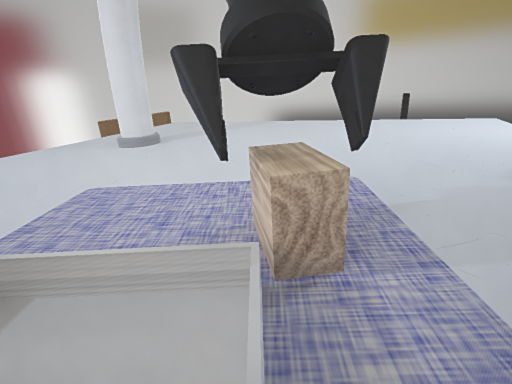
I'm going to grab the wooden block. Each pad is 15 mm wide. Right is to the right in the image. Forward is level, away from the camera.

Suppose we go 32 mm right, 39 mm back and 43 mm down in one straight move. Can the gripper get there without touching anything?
No
